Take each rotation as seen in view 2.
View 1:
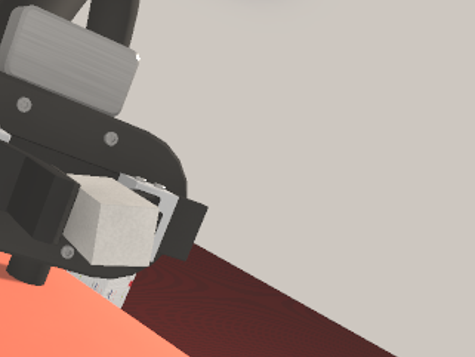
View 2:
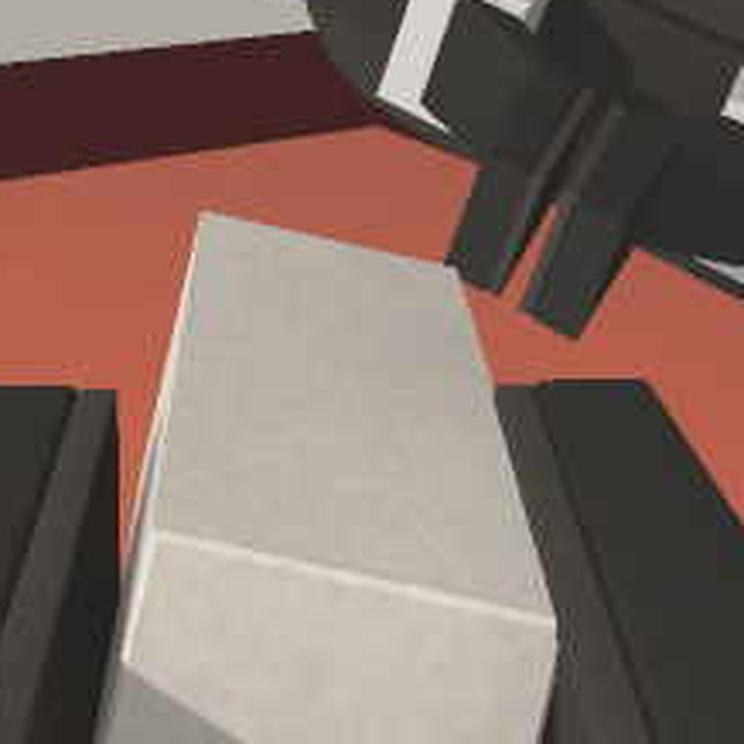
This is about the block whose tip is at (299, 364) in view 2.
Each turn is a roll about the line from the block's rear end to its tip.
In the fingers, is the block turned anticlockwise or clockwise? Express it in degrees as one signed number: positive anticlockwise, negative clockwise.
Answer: -13.7
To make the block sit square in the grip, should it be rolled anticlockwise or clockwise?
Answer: Anticlockwise
